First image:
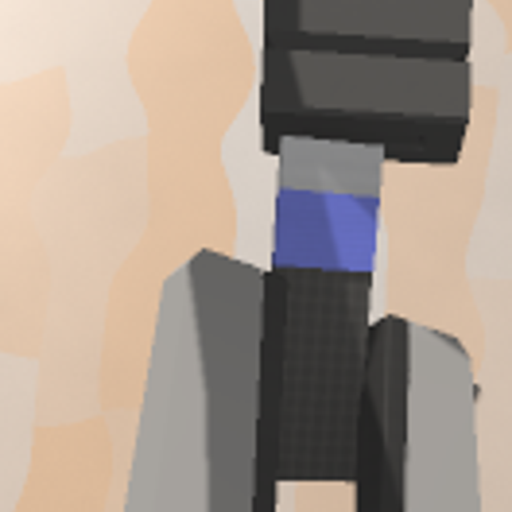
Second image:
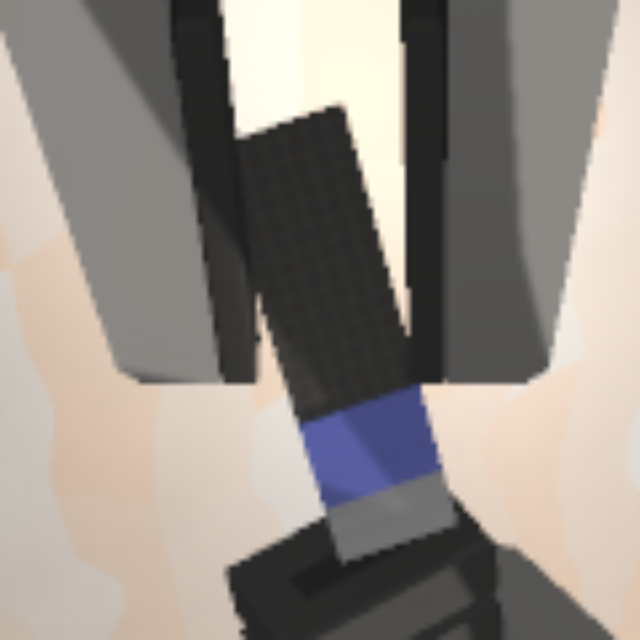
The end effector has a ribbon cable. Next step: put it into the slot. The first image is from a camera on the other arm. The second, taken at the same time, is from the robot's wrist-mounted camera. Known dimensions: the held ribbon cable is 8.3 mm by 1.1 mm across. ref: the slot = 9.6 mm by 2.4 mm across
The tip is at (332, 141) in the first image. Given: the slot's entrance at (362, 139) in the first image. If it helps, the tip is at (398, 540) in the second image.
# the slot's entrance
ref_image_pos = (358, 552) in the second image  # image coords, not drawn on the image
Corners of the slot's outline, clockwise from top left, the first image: (303, 129), (423, 137), (420, 149), (302, 141)
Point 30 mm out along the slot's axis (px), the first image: (351, 505)
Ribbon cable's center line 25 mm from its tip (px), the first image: (308, 450)
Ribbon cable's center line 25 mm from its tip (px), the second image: (289, 169)
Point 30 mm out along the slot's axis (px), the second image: (288, 181)
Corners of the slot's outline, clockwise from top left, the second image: (289, 573), (408, 509), (426, 530), (306, 595)
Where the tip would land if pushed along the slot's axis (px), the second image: (399, 549)
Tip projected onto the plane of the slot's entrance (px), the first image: (333, 129)

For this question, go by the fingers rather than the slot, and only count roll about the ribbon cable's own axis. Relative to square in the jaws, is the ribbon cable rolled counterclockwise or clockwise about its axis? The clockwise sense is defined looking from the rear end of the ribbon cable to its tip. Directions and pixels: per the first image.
Counterclockwise

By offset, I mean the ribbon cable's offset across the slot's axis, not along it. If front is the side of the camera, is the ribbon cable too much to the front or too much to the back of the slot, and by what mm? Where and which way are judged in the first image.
Too much to the front, 1.6 mm.

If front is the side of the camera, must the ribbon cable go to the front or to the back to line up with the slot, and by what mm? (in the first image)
To the back, 1.6 mm.

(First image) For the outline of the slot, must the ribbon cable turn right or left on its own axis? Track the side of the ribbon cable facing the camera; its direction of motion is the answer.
Left

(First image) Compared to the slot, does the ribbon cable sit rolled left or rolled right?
Right

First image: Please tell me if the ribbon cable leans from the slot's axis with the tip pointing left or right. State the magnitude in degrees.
Right, 3 deg

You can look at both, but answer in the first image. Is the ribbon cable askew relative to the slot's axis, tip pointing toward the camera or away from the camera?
Toward

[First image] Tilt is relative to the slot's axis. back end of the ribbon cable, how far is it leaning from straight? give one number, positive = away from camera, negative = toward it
+22°

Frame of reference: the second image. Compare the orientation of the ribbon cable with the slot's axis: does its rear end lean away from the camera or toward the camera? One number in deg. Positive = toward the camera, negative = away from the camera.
-21

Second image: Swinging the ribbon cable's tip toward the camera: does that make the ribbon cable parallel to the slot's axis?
No
